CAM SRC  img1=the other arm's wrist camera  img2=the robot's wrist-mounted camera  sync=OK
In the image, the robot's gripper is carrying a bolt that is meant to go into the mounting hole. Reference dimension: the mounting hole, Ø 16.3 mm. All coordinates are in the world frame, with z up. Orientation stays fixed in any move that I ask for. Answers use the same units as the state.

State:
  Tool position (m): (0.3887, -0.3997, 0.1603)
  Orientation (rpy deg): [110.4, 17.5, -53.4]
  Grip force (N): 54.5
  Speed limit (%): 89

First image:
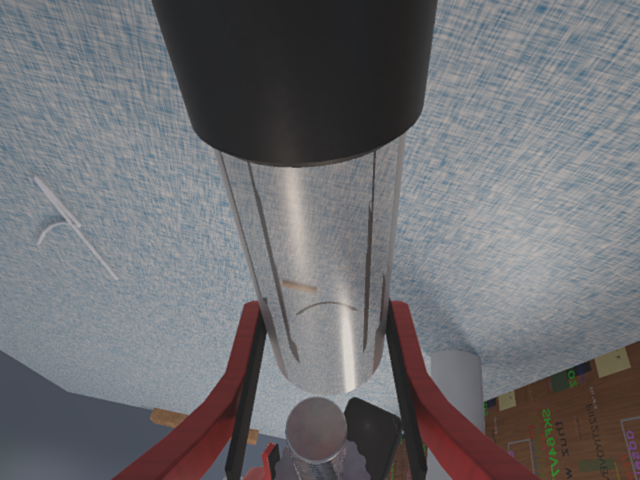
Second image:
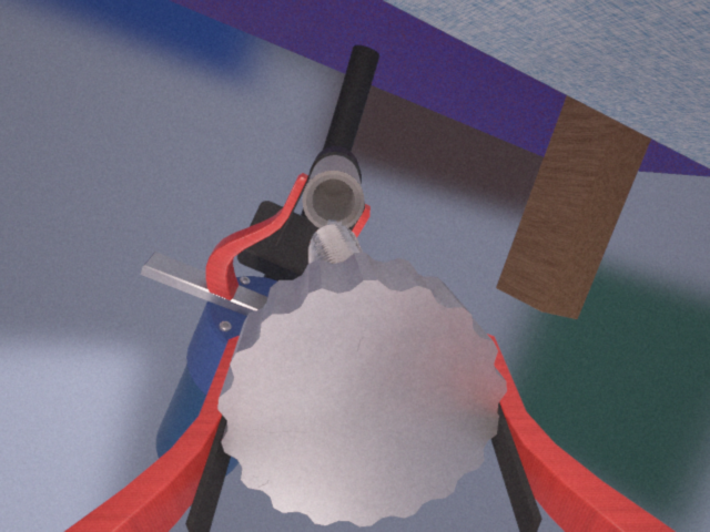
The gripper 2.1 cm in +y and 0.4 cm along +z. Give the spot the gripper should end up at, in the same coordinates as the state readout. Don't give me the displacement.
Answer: (0.3887, -0.3787, 0.1643)
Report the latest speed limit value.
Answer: 89%
